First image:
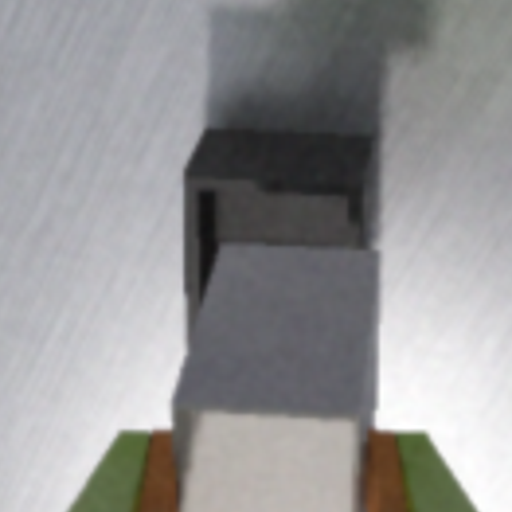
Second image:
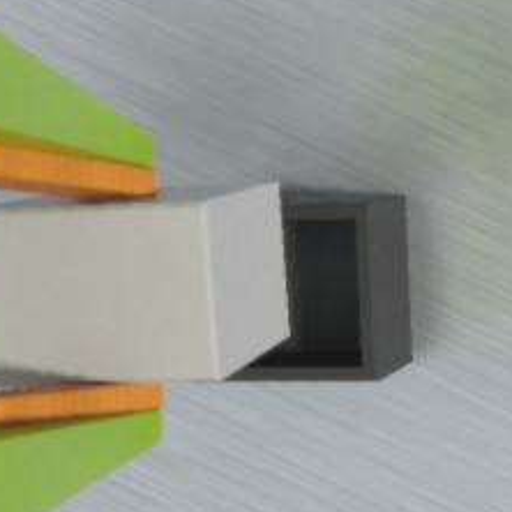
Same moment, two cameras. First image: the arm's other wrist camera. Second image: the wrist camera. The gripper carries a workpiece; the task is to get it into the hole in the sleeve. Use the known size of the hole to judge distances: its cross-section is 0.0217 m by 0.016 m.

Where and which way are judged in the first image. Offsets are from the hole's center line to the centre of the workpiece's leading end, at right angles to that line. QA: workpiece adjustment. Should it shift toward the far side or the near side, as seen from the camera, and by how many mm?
Far side, 3 mm
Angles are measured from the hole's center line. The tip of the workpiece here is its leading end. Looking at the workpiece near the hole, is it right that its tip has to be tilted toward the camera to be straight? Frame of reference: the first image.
No
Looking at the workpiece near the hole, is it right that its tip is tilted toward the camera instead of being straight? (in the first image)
Yes
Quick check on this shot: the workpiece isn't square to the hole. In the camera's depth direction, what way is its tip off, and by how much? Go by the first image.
Toward the camera, 5°
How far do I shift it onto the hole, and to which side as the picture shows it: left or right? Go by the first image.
4 mm to the left
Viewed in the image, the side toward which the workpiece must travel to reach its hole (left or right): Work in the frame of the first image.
Left
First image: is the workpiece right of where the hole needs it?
yes
